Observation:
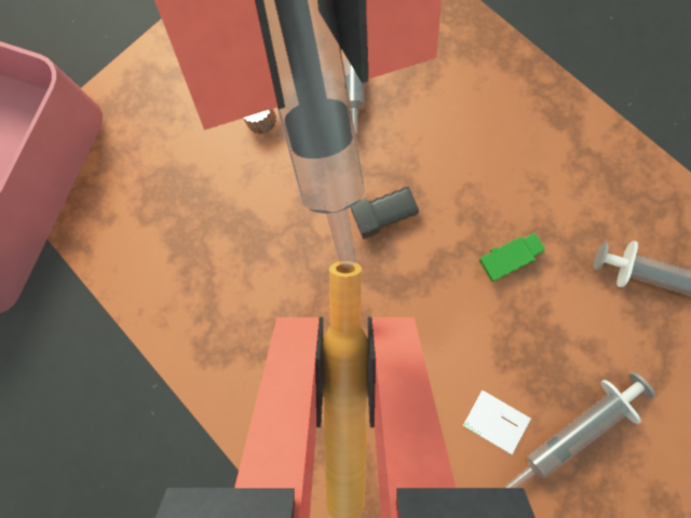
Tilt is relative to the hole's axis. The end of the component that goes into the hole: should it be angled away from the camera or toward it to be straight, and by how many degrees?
Toward the camera, 14°
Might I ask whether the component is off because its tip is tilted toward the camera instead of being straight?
No
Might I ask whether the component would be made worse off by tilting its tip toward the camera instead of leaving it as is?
No
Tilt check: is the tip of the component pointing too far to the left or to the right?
right
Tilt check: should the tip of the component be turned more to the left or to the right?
left
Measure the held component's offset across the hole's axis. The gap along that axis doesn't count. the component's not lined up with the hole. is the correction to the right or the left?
to the left
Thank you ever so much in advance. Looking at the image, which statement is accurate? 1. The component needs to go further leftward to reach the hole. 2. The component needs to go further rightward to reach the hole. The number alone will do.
1
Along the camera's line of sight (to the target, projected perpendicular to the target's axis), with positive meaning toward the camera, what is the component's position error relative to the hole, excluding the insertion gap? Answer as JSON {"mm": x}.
{"mm": 15.6}
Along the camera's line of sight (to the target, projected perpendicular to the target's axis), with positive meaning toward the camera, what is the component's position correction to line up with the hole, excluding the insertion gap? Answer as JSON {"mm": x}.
{"mm": -15.6}
